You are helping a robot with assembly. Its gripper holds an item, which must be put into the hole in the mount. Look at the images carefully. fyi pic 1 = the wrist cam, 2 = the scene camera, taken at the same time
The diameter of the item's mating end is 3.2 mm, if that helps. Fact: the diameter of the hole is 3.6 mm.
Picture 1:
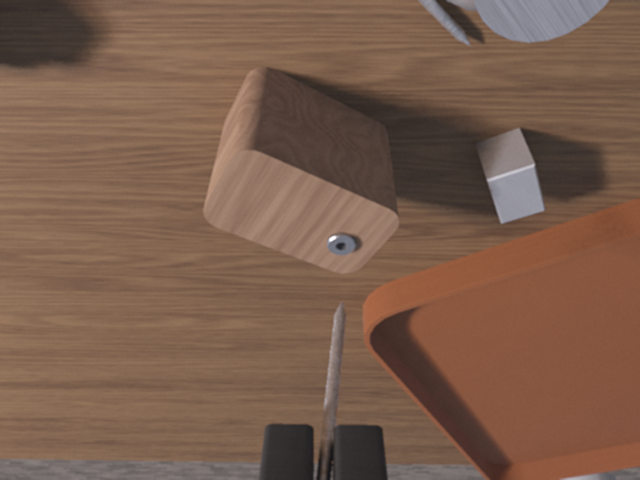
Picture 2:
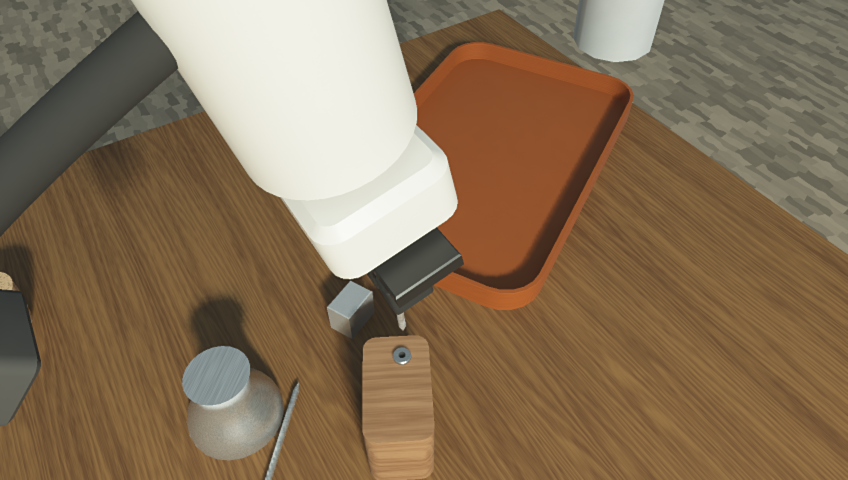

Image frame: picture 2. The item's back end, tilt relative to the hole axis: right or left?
left

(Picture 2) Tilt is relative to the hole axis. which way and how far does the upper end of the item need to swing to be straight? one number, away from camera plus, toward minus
+8°

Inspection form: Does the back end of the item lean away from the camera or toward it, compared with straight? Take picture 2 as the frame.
The back end leans 8° toward the camera.

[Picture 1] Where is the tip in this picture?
[341, 302]

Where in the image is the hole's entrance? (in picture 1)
[341, 246]

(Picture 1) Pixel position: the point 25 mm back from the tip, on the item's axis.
[334, 374]

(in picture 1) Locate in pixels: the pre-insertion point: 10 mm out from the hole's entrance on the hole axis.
[341, 270]

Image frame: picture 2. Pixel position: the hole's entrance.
[401, 354]

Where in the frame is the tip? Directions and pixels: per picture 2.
[403, 329]

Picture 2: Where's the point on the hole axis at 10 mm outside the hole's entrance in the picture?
[401, 343]

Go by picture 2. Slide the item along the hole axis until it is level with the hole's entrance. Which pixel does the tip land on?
[404, 353]

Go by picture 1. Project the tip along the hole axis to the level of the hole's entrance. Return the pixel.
[340, 249]
